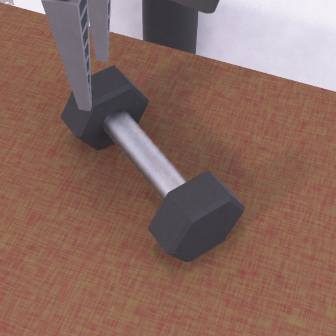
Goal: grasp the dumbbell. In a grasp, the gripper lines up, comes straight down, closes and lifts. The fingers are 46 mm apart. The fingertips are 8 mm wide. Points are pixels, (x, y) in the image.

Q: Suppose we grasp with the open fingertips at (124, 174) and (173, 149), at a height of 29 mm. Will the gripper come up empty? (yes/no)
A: no
